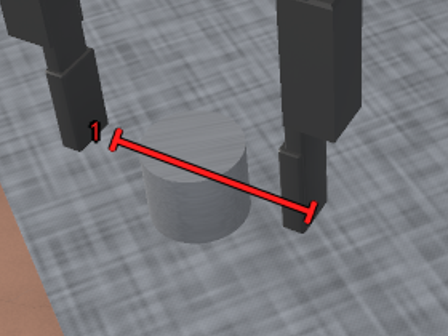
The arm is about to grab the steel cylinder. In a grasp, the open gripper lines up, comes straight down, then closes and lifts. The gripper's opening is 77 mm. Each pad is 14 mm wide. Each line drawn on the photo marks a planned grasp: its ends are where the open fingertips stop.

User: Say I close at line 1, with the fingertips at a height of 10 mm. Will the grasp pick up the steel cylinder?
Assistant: Yes
